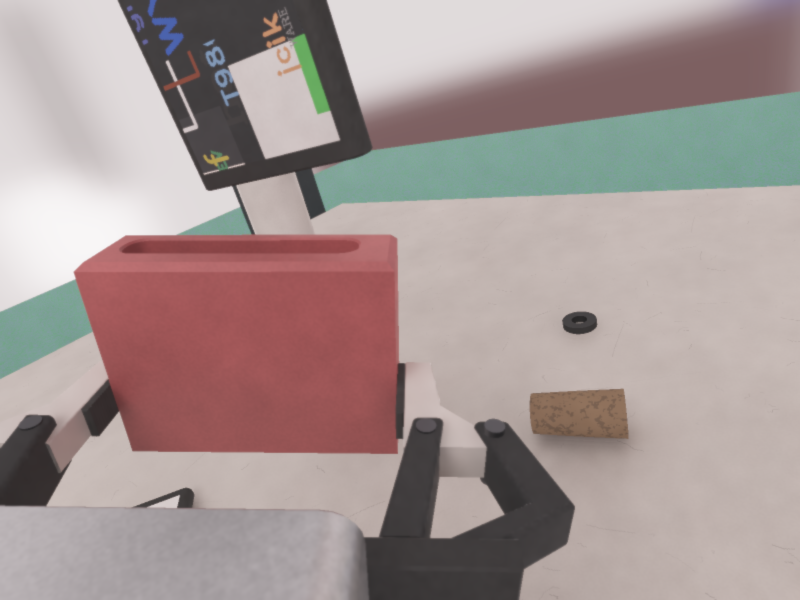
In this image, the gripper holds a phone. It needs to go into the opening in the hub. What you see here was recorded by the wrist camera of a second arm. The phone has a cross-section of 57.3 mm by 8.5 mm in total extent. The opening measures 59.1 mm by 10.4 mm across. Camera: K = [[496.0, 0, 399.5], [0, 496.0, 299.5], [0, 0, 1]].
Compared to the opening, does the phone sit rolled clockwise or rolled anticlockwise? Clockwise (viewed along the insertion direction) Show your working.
Across its tip, its midline runs from (214, 188) to (367, 153)
Matched to the opening, that would run from (190, 200) to (380, 142)
So it's rolled about 25° clockwise
Answer: clockwise

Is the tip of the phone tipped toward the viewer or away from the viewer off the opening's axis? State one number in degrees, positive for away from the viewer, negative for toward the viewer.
-5

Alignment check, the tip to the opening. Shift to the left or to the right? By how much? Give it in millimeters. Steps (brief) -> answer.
Tip at (282, 172), opening at (241, 245)
Gap along the axis ≈ 14.1 mm
Pushed straight in, it lands at (288, 222)
Its miss has a component of 50.0 px to the right
Scale that way ≈ 3.86 px/mm
Offset = 50.0 / 3.86 = 13.0 mm
Answer: left, 13.0 mm

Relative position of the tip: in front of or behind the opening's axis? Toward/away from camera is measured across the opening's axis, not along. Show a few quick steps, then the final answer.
Tip at (282, 172), opening at (241, 245)
Gap along the axis ≈ 14.1 mm
Pushed straight in, it lands at (288, 222)
Its miss has a component of 17.6 px away from the viewer
Scale that way ≈ 1.17 px/mm
Offset = 17.6 / 1.17 = 15.0 mm
Answer: behind

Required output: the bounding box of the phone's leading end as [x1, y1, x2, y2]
[209, 150, 370, 190]

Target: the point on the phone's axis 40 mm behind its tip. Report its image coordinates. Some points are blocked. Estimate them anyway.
(218, 8)

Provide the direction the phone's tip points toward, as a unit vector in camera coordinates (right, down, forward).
[0.29, 0.86, 0.42]

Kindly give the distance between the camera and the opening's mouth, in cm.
13.1 cm

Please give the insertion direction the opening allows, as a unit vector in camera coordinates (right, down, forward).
[0.01, 0.90, 0.44]

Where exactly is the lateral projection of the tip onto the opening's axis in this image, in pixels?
(231, 189)

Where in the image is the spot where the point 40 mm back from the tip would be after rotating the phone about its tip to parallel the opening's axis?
(262, 0)
